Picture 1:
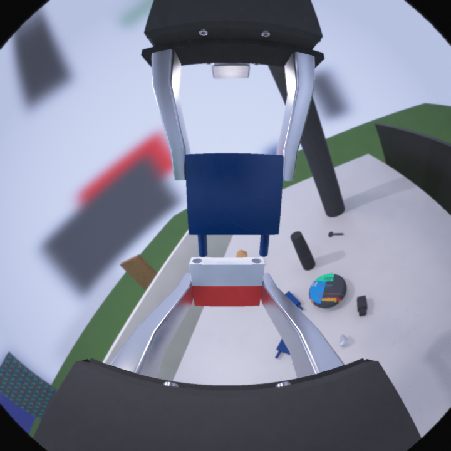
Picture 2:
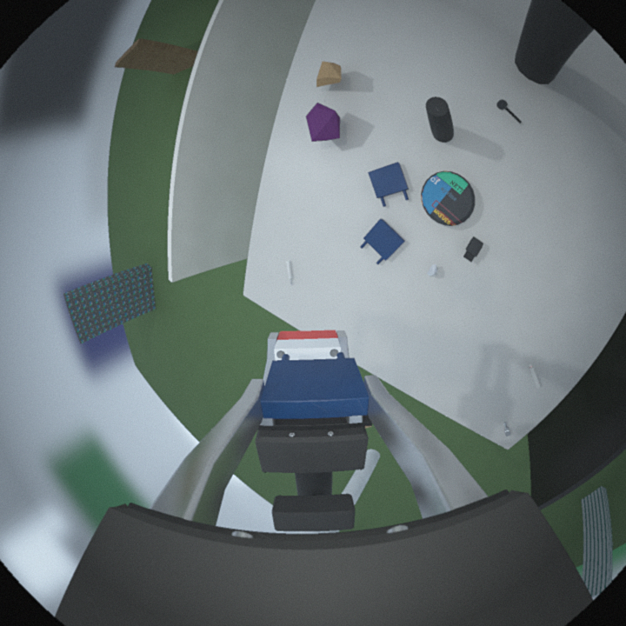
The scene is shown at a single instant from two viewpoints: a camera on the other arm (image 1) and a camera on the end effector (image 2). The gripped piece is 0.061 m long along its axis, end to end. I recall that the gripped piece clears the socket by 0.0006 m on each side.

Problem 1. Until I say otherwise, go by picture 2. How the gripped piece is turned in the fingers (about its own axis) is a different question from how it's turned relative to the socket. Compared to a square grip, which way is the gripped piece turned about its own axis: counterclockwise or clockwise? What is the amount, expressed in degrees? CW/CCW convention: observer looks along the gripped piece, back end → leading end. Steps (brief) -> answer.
Across its leading end, its midline runs from (282, 356) to (344, 354)
Square in the fingers, that would run from (282, 356) to (344, 354)
So it's rolled about 0°
=> 0°
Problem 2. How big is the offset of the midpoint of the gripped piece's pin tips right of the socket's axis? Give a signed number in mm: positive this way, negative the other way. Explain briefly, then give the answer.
Leading end at (313, 356), socket at (307, 354)
Gap along the axis ≈ 3.9 mm
Pushed straight in, it lands at (313, 353)
Its miss has a component of 5.7 px right
Scale that way ≈ 1.39 px/mm
Offset = 5.7 / 1.39 = 4.1 mm
=> 4.1
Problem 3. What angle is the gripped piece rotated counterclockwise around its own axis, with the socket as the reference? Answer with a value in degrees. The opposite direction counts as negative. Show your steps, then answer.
Across its leading end, its midline runs from (282, 356) to (344, 354)
Matched to the socket, that would run from (282, 356) to (344, 354)
So it's rolled about 0°
=> 0
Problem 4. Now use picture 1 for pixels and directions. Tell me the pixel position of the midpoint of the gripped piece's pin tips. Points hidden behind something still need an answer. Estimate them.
(233, 255)
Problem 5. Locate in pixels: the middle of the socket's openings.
(227, 261)
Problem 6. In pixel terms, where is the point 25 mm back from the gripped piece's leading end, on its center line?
(234, 217)
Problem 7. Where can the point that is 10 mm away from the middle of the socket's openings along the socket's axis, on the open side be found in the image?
(227, 247)
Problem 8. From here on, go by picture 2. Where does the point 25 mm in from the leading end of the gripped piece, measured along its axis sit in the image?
(313, 373)
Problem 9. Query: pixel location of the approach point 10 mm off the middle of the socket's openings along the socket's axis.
(307, 360)
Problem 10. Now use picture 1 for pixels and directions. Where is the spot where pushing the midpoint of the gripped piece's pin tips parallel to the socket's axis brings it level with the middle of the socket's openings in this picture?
(233, 261)
